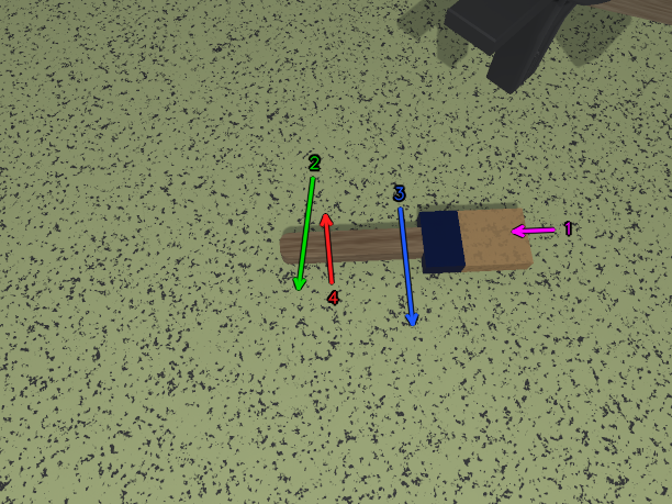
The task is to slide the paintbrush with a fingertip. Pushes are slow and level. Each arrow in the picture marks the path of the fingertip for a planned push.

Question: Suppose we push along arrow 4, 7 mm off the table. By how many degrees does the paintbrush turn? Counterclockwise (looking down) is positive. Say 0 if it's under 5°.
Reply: -24
